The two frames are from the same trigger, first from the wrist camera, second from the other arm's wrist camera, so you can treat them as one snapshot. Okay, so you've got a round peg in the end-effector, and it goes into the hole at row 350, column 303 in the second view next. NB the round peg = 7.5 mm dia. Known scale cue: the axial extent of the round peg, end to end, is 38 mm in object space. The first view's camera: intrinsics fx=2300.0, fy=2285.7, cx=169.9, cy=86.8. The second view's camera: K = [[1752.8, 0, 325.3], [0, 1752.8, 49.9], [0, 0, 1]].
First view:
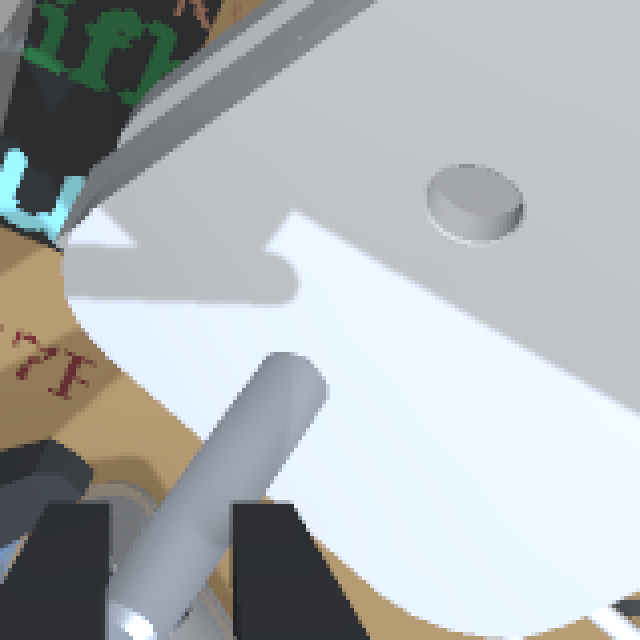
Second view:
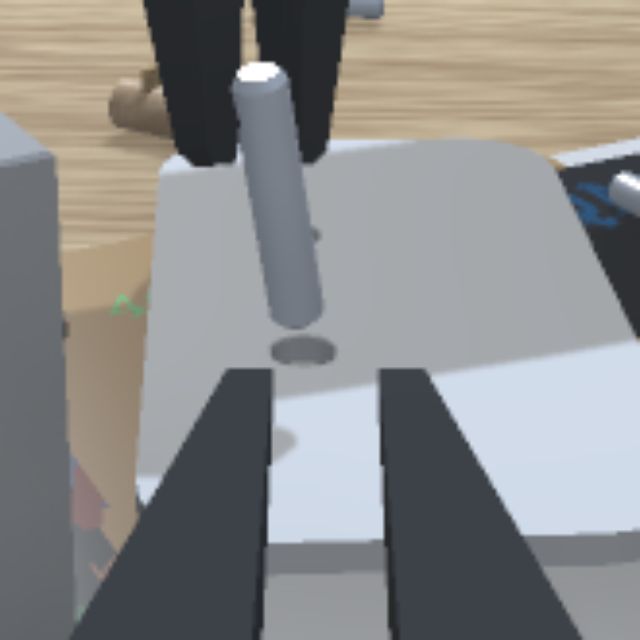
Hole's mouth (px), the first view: (473, 205)
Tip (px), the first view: (299, 373)
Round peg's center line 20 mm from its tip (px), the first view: (208, 505)
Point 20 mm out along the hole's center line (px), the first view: (436, 336)
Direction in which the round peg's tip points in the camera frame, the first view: [0.46, -0.53, 0.71]
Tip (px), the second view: (298, 318)
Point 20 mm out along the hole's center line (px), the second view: (304, 227)
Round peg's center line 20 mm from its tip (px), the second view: (277, 193)
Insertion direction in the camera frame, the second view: [-0.01, 0.95, 0.32]
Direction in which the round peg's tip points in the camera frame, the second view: [0.13, 0.88, 0.46]
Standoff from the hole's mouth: 15 mm
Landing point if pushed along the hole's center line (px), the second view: (298, 416)
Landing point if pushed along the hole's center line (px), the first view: (332, 277)
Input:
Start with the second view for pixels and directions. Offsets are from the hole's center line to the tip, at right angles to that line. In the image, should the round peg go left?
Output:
No
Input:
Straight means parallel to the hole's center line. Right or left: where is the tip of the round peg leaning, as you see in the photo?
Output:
right
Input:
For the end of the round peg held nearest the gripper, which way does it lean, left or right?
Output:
left
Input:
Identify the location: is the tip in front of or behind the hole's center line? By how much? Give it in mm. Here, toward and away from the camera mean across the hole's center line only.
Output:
19 mm in front
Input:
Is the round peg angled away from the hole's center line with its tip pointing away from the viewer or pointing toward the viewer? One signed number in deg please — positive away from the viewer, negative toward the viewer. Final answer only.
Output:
8.8
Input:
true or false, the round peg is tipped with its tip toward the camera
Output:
false
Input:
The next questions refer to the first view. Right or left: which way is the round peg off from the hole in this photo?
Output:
It's off to the left.
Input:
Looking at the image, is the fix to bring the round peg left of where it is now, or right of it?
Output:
The fix is to bring it right.
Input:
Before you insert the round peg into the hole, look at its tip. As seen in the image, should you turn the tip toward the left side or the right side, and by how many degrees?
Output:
The left side, 11.6 degrees
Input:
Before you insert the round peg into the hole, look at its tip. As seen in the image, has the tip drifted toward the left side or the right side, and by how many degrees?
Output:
The right side, 11.6 degrees
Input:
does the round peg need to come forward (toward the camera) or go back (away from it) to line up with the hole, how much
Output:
forward, 15 mm
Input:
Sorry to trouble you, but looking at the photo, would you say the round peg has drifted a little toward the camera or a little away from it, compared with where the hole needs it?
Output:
away
